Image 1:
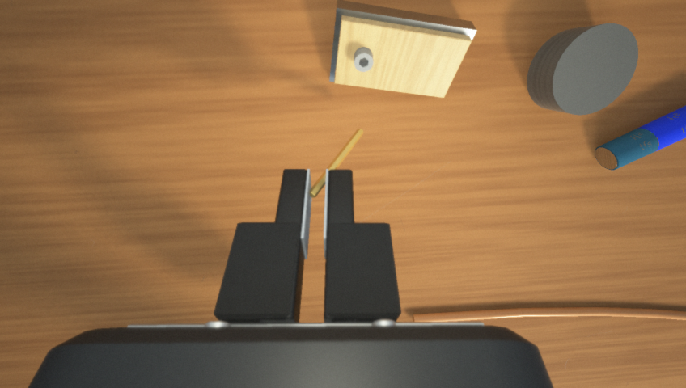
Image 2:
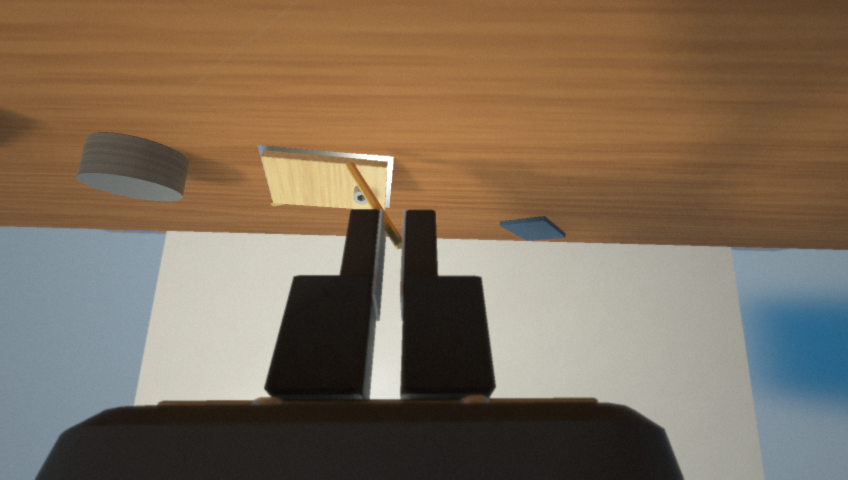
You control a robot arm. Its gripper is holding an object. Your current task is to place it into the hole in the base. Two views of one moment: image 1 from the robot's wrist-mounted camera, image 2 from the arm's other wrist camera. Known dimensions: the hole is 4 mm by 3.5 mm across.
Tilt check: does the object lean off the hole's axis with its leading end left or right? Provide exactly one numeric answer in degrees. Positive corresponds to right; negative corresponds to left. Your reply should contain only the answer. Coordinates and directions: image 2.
-27
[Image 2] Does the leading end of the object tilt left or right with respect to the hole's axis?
left
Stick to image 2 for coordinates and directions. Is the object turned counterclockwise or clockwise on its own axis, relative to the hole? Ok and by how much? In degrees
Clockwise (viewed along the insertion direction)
Hard to tell from this view: probably between 16° clockwise and 13° counterclockwise. A closer look or another angle would help.
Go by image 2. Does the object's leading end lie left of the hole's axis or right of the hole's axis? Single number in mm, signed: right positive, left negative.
-6.4
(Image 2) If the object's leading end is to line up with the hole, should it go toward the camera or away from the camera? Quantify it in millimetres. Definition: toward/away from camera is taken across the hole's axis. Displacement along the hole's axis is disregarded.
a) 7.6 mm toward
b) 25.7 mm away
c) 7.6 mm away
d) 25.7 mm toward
b
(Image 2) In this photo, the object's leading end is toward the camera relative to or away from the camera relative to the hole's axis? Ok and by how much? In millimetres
toward, 25.7 mm
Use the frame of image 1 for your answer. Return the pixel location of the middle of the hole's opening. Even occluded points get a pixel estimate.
(363, 62)
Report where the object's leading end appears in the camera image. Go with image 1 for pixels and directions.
(360, 131)
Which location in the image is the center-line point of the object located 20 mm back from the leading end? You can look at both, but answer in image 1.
(340, 157)
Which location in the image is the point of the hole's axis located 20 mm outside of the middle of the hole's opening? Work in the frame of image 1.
(365, 92)
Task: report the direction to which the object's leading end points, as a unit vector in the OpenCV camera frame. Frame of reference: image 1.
[0.46, -0.68, 0.57]
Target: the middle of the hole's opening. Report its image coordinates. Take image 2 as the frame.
(361, 198)
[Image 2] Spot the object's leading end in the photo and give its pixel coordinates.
(349, 165)
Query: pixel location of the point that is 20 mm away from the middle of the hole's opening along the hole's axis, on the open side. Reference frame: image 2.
(357, 231)
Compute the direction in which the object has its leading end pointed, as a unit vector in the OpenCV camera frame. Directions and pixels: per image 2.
[-0.48, -0.69, 0.53]
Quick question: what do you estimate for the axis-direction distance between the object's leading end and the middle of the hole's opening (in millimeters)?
10.7 mm
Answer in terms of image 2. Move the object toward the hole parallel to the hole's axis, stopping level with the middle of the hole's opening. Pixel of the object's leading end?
(352, 148)
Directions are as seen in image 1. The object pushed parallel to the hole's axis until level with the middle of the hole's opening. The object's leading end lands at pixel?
(360, 116)
